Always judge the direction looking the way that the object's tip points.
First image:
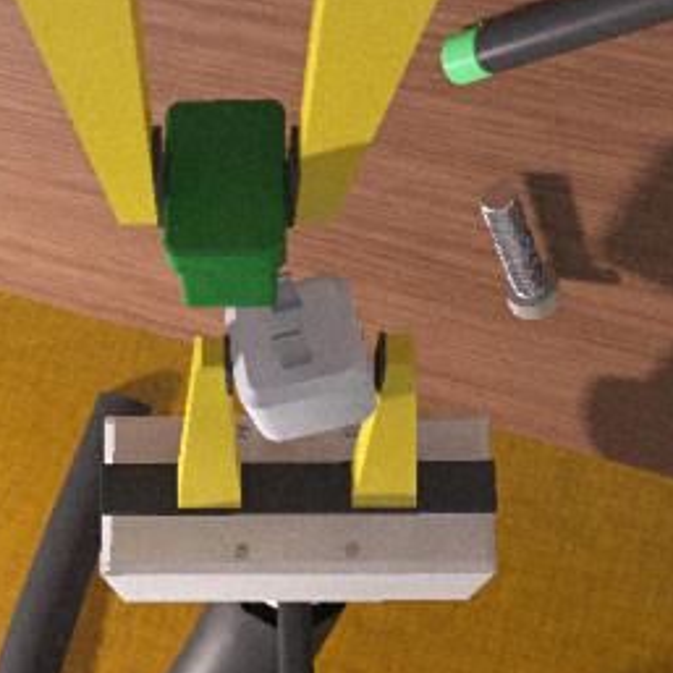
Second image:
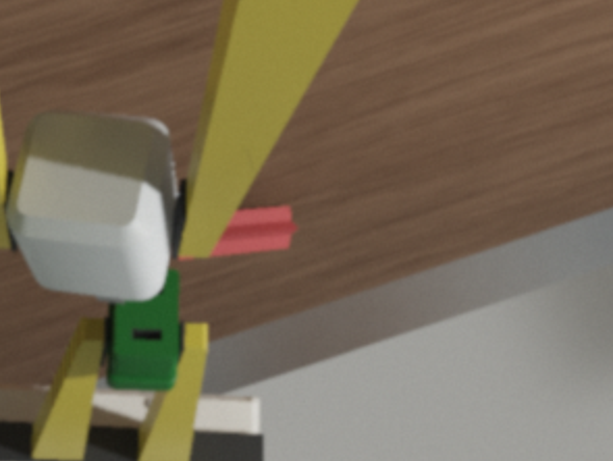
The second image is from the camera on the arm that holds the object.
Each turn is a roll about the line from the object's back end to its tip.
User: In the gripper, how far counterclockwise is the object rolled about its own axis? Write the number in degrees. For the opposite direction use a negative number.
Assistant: -10
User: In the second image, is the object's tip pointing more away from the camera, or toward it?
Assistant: away
